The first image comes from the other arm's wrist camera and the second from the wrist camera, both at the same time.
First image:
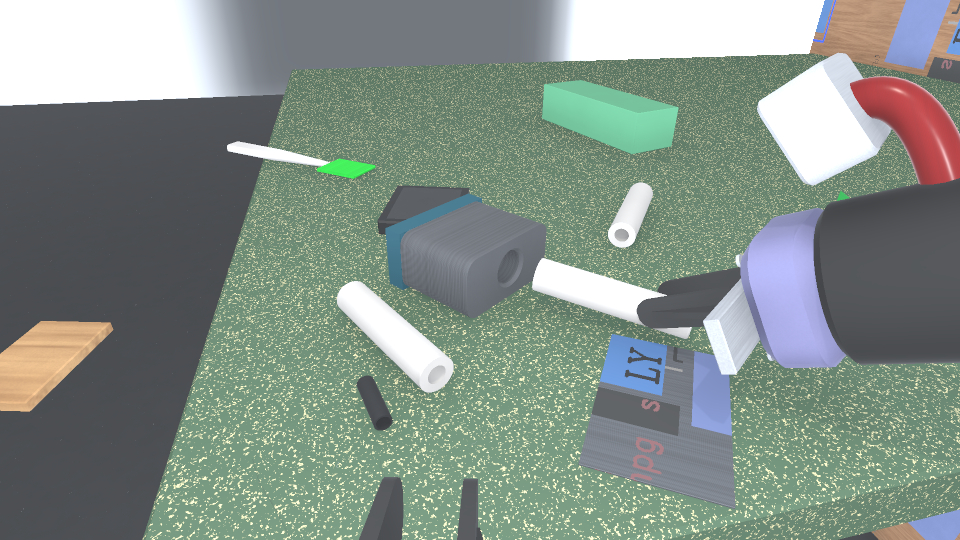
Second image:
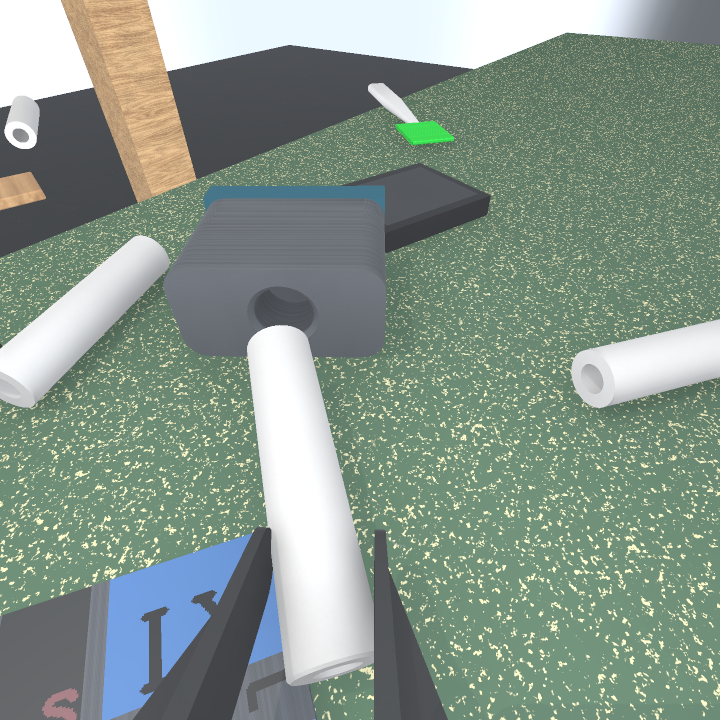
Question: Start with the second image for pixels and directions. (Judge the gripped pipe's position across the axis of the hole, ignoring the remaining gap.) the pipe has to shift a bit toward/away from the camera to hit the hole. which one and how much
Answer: away, 2.4 mm
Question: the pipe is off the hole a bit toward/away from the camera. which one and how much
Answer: toward, 2.4 mm
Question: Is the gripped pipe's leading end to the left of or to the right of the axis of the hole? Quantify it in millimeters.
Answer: 0.8 mm right
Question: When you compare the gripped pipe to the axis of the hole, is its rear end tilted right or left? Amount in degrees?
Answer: 17° right
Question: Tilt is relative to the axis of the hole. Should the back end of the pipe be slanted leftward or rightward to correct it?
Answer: It should be slanted leftward.
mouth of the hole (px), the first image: (510, 267)
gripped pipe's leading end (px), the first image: (538, 274)
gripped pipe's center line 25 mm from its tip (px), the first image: (584, 288)
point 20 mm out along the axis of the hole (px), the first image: (541, 280)
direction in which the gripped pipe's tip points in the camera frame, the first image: [-0.90, -0.29, 0.32]
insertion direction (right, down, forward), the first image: [-0.76, -0.33, 0.56]
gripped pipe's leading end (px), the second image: (278, 347)
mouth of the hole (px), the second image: (283, 316)
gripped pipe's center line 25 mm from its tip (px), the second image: (291, 419)
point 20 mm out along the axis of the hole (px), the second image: (272, 360)
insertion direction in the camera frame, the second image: [0.03, -0.70, 0.71]
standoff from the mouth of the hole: 17.0 mm
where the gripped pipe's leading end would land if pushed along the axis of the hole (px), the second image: (287, 311)
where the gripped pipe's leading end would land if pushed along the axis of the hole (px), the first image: (512, 263)
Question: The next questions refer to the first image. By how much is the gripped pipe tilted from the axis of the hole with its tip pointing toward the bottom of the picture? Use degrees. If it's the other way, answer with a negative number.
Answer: 5
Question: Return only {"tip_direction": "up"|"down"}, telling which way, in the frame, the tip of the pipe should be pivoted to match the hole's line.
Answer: {"tip_direction": "up"}
